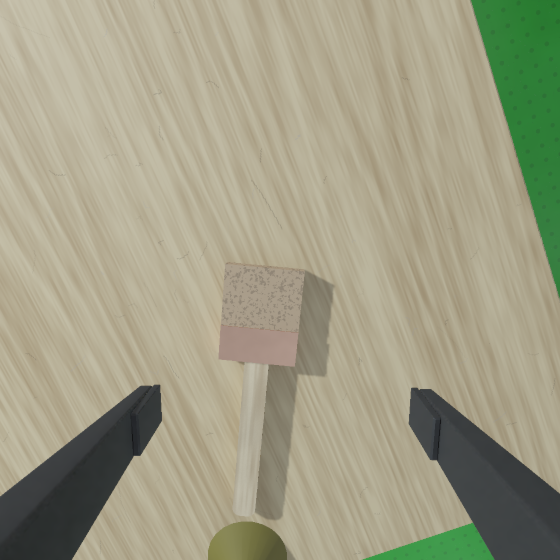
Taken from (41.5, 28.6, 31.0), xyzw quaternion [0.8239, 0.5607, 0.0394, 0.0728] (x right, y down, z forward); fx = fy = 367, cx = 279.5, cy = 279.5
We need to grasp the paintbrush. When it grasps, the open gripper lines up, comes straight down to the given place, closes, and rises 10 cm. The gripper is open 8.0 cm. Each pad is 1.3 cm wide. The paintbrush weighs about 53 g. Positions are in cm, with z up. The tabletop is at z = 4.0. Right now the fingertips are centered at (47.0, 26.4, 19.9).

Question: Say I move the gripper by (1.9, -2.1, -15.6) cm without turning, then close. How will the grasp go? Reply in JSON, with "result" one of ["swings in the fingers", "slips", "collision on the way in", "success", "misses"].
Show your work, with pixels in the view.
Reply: Open fingertips: (215, 332) and (321, 333)
Their height above the table: 0.3 cm
Way in: clear.
The fingers overlap it by 1.0 cm from their tips.
Width at the pads: 5.8 cm
Once gripped, the pads press on it about 5° from head-on.
Weight: about 53 g
Center of mass: (256, 363), 2.7 cm horizontally from the middle of where it's gripped
The pads can hold that.
Answer: {"result": "success"}

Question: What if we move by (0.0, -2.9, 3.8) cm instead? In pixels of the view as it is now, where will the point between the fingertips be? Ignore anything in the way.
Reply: (164, 529)

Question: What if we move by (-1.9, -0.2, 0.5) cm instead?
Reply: (253, 359)

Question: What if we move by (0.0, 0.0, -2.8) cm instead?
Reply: (284, 368)

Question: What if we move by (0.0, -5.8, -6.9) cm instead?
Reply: (181, 375)

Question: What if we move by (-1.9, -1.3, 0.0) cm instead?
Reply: (226, 365)

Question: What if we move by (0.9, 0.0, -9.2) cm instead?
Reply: (290, 337)

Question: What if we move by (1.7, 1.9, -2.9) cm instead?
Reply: (344, 388)

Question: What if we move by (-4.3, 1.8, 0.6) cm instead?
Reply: (288, 263)
